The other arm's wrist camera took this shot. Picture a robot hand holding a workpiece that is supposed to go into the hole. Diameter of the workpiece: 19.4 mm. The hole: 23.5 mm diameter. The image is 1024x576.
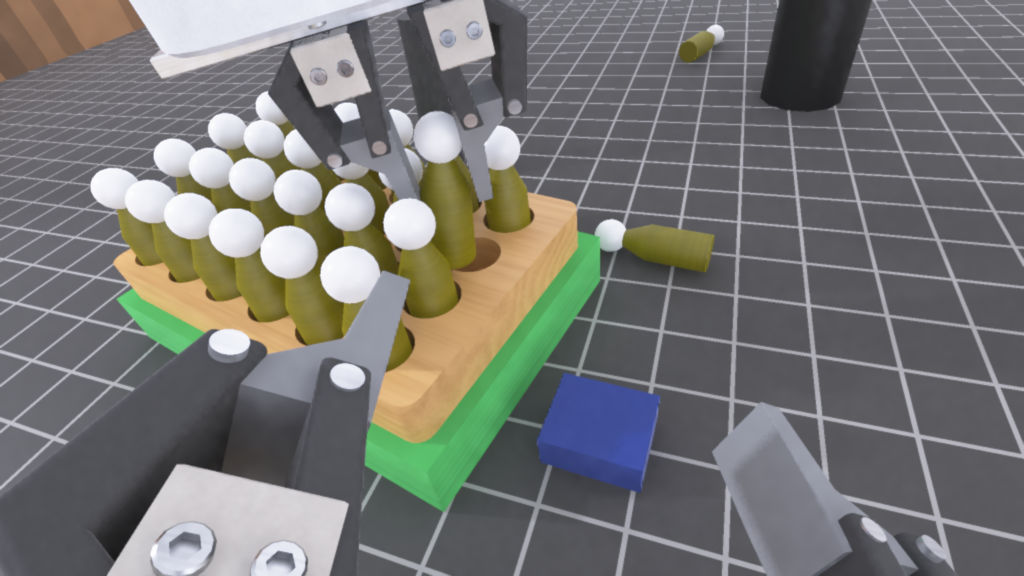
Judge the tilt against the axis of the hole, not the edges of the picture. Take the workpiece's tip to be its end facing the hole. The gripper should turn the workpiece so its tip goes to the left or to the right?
So the tip goes to the right.
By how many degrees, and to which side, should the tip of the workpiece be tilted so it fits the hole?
6° to the right
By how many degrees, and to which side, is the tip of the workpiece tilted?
6° to the left
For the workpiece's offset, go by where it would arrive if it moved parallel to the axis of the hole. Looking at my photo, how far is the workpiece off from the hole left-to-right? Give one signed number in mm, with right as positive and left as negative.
-8 mm
